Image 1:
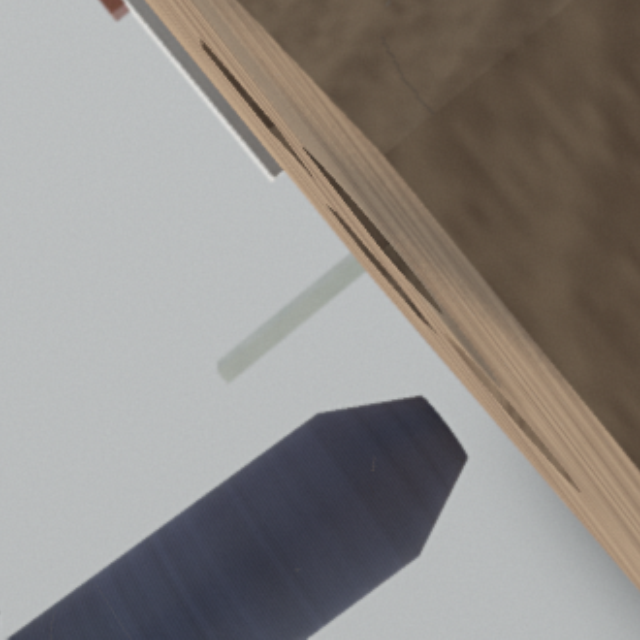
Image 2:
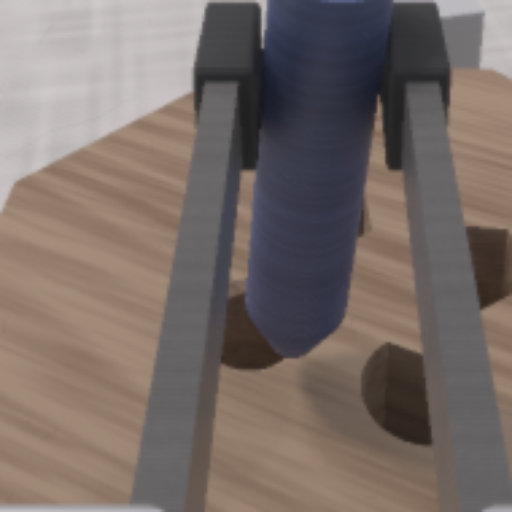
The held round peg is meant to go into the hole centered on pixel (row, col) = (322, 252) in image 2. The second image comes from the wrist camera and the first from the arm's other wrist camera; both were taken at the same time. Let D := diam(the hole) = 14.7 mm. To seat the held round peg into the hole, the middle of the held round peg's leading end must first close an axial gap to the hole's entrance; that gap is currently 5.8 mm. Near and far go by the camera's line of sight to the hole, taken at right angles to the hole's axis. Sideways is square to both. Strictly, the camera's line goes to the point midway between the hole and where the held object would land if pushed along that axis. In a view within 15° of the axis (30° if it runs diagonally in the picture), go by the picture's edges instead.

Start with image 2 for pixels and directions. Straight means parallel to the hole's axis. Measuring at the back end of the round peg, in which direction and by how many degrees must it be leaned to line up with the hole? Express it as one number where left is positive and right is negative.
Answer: +5°
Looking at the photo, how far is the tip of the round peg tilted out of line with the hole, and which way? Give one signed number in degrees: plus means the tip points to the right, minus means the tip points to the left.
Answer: -5°
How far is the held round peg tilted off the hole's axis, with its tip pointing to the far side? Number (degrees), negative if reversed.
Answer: 5
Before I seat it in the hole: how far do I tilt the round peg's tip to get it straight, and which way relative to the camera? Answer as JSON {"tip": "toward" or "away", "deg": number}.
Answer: {"tip": "toward", "deg": 5}
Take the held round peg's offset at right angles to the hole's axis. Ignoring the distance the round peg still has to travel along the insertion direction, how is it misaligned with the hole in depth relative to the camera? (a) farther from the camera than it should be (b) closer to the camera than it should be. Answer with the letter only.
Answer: b
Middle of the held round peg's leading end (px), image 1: (444,426)
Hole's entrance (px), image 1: (510,410)
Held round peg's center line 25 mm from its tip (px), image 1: (212,596)
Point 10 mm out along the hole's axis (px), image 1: (427,478)
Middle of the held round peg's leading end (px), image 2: (292,338)
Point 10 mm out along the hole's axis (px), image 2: (250,274)
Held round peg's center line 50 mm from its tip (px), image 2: (322,62)
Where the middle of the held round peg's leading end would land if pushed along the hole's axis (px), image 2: (292,366)
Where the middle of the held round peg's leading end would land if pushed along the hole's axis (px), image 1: (494,384)
